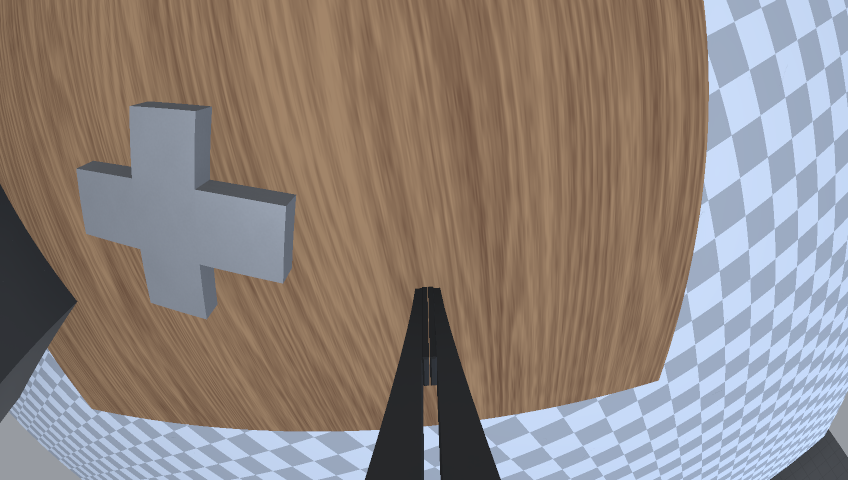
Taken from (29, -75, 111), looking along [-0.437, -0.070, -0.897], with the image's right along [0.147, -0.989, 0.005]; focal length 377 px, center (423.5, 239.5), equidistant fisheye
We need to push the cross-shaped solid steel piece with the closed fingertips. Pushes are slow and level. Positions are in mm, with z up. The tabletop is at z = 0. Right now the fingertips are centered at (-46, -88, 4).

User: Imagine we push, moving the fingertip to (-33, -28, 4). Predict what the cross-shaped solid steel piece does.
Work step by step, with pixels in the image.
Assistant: The push goes from (428, 299) to (256, 243).
In the image, it goes mostly left.
The center of mass is at (172, 215).
The push's line passes through the center of mass.
Pushing left, through the center of mass, slides it with almost no turn.
Answer: It slides along with almost no turn.

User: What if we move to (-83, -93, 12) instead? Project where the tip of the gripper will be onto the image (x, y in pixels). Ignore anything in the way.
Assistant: (425, 387)
